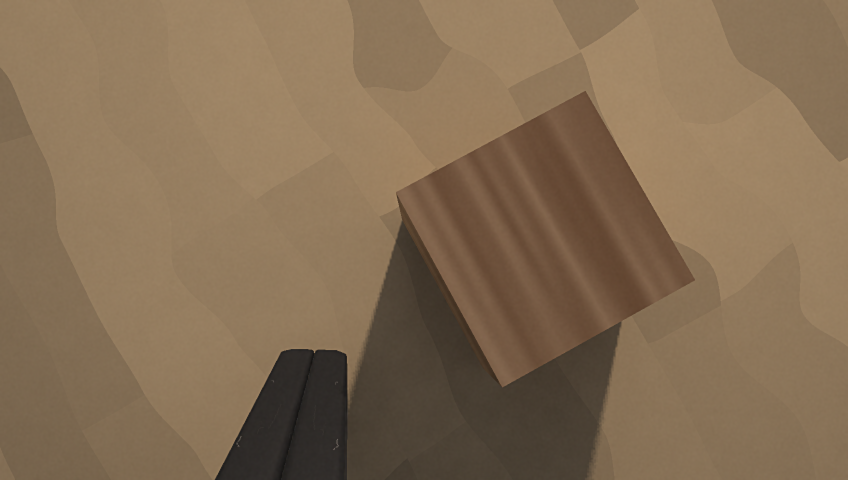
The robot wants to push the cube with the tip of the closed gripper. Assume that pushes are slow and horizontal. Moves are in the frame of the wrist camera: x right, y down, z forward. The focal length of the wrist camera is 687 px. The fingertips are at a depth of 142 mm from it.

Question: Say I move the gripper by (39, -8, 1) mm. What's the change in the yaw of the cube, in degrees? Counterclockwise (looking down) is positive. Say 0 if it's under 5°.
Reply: 25

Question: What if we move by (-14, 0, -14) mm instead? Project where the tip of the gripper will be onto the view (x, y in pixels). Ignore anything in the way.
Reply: (226, 369)

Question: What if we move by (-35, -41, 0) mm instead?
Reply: (146, 158)

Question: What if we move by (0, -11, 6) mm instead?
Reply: (319, 300)
